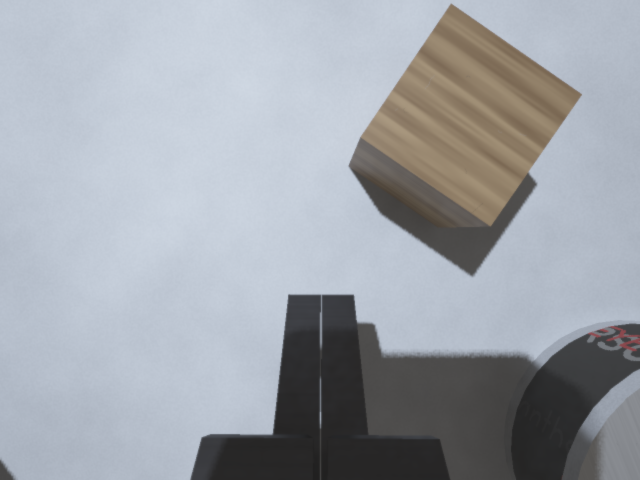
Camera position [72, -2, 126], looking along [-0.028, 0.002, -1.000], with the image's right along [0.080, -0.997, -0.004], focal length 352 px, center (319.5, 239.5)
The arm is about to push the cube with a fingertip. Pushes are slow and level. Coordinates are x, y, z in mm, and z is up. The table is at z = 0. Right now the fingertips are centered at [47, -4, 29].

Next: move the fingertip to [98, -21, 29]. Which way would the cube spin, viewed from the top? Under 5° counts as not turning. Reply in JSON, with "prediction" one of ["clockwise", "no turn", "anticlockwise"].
{"prediction": "clockwise"}

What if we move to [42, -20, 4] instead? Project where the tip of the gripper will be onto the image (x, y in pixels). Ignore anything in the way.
[364, 322]
